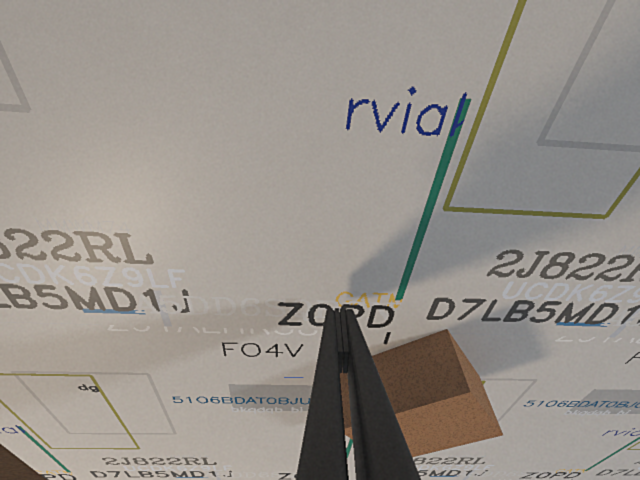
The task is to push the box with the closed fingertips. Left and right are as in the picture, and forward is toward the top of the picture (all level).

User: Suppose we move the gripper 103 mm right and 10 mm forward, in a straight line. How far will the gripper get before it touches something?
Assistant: All the way

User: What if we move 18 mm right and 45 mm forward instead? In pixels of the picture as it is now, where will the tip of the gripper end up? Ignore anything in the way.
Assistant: (395, 237)

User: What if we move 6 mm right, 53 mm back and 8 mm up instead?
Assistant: (348, 395)

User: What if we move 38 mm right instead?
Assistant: (425, 317)

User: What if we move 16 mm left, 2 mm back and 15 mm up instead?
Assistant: (303, 352)

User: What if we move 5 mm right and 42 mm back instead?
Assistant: (345, 369)

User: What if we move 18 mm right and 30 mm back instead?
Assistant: (372, 355)

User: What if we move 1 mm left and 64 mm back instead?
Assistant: (332, 390)
